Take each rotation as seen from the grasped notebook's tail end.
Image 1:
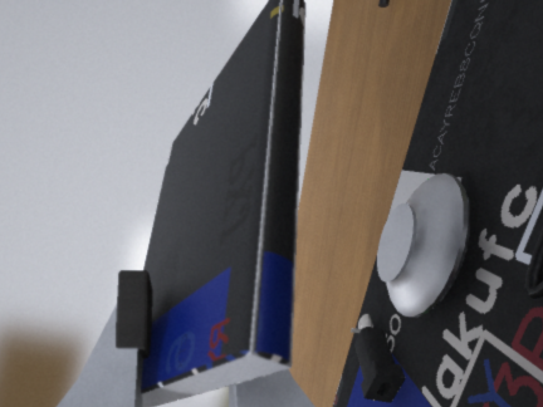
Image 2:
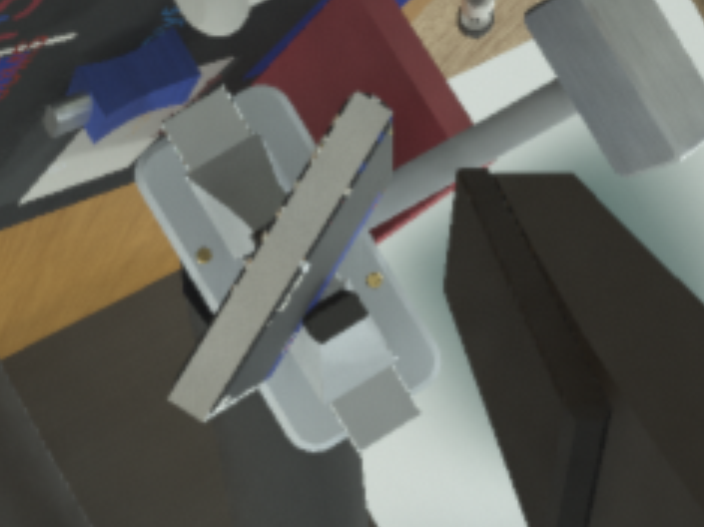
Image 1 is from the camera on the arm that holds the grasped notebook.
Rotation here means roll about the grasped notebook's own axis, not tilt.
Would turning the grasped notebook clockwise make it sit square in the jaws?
No
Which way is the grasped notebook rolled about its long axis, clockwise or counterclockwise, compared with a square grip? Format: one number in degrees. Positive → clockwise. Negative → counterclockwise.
28
